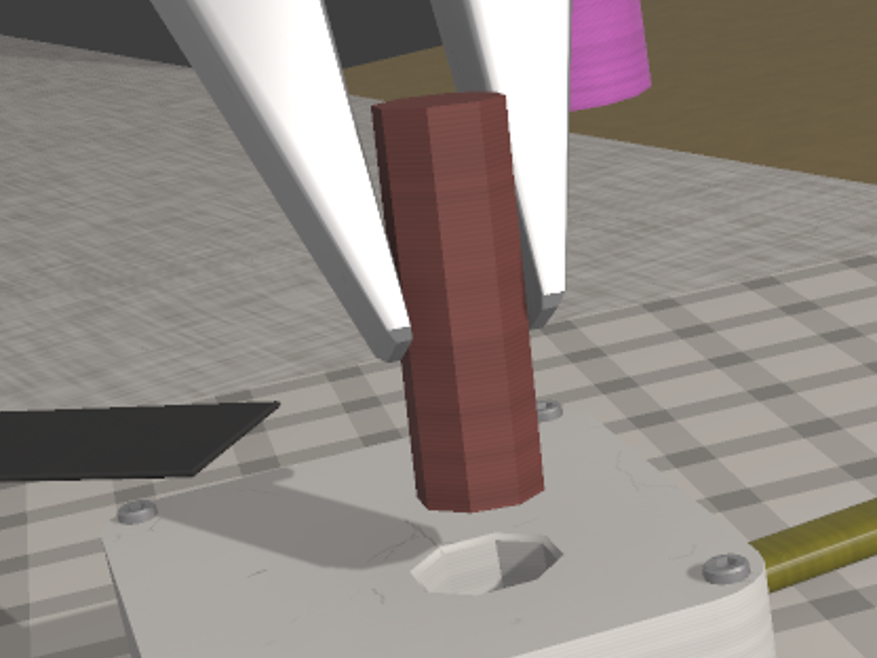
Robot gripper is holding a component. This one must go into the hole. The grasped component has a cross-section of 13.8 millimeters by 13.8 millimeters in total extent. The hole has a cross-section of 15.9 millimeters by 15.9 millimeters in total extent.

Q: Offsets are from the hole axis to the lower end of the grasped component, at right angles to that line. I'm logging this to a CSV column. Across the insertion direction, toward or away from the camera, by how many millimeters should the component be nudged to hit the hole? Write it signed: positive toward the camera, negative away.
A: -4
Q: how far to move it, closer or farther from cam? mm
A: farther, 4 mm
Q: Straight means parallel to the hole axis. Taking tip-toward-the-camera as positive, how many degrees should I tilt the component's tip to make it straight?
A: -4 degrees
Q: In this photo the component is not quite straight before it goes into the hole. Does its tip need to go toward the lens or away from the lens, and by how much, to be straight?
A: Away from the lens, 4°
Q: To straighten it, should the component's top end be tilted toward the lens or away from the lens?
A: Toward the lens, 4 degrees.
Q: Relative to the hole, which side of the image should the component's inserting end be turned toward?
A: Right
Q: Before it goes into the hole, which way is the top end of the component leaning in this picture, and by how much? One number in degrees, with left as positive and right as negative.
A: -4°
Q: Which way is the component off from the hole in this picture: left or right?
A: right
